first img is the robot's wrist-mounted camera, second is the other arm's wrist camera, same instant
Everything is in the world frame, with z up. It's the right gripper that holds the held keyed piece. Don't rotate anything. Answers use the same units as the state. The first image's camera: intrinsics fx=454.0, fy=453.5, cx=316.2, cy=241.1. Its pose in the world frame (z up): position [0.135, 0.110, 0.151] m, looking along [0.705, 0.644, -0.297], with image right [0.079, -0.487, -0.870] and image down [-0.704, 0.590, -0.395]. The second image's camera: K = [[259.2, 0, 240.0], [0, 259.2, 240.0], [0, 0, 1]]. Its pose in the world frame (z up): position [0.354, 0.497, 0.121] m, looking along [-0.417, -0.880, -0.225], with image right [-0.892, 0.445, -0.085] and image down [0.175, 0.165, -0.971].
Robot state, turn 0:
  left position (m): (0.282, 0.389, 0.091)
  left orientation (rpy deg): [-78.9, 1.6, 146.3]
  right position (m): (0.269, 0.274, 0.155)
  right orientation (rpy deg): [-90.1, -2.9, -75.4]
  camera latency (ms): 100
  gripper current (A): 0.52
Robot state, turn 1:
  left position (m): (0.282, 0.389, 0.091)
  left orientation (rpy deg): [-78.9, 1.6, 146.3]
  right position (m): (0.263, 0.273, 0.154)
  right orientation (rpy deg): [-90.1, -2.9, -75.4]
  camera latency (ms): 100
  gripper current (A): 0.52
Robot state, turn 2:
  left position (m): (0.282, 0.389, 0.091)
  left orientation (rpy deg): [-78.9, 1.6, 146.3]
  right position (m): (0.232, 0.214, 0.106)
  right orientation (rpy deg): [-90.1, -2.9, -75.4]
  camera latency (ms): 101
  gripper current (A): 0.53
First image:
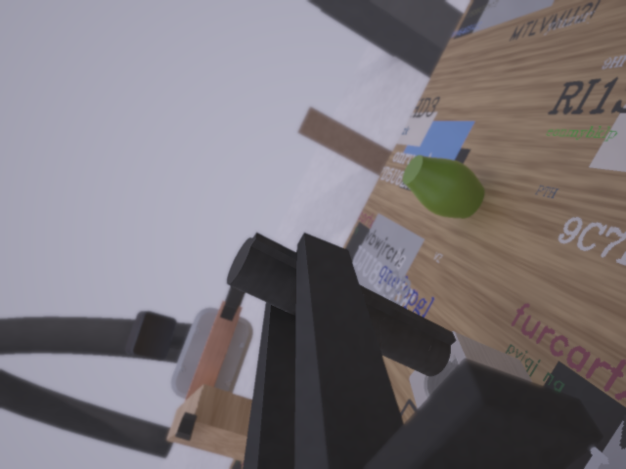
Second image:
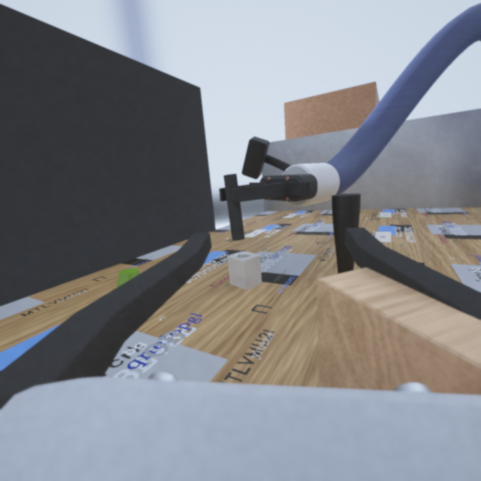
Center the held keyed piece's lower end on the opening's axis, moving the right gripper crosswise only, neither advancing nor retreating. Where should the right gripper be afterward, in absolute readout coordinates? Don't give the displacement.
(0.235, 0.231, 0.106)
